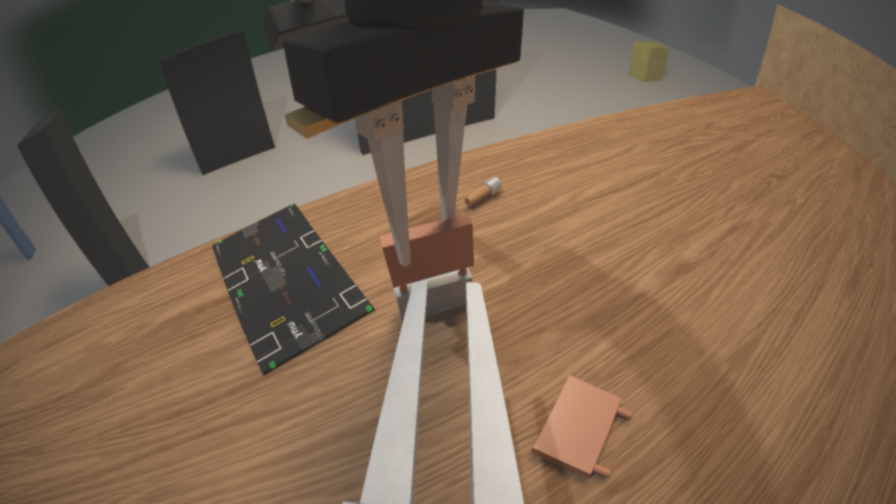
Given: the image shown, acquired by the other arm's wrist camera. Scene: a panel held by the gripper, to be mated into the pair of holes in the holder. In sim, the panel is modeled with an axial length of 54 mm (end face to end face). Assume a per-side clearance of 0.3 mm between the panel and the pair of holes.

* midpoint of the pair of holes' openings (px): (432, 280)
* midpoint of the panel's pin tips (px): (434, 282)
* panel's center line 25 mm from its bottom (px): (430, 260)
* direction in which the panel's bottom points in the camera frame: [0.07, 0.68, 0.73]
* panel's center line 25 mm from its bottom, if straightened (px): (432, 259)
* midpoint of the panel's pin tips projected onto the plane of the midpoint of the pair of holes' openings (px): (434, 283)
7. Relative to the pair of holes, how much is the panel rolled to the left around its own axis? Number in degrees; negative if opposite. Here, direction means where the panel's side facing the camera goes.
+1
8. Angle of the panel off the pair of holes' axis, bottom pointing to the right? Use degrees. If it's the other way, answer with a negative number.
+3
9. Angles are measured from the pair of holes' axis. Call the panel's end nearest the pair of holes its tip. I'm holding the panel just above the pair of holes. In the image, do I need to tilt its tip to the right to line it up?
No
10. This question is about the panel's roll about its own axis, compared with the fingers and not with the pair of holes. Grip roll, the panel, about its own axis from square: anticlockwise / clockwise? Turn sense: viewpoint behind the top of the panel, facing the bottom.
clockwise
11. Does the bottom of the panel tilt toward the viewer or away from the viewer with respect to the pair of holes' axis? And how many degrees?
1 degree away
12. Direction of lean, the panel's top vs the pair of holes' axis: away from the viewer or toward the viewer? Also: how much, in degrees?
1 degree toward
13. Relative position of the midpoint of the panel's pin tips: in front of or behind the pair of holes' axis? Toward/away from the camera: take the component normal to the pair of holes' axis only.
in front
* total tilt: 3 degrees
